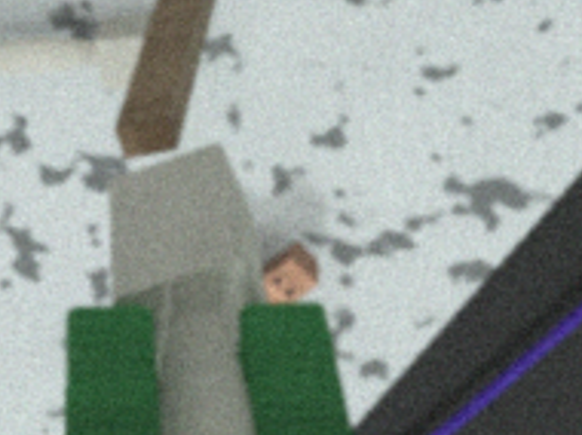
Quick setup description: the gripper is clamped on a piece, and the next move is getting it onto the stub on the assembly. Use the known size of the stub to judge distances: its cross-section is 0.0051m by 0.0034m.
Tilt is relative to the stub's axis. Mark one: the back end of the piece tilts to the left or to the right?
right
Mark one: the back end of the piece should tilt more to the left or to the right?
left
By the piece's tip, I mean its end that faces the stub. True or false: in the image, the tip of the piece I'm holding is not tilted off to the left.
False
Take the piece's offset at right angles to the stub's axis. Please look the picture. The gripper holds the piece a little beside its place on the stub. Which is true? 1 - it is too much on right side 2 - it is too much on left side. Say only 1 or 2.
1
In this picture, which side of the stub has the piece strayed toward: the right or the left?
It has strayed toward the right.
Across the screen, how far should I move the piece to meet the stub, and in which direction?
4.5 mm to the left
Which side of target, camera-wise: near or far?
Far.
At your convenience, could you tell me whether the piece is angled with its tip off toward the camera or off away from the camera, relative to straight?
Away
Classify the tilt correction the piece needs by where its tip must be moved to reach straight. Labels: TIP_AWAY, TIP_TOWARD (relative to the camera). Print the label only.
TIP_TOWARD
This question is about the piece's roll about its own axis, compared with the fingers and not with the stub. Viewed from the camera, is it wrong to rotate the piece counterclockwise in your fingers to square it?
Yes
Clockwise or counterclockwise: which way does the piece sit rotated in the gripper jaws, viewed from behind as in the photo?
Counterclockwise
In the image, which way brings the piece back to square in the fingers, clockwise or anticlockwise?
clockwise
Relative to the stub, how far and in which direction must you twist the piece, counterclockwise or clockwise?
Twist it 4° clockwise.
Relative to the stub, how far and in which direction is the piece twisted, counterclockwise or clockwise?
It's twisted 4° counterclockwise.
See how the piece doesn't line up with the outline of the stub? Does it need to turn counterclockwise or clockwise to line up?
clockwise
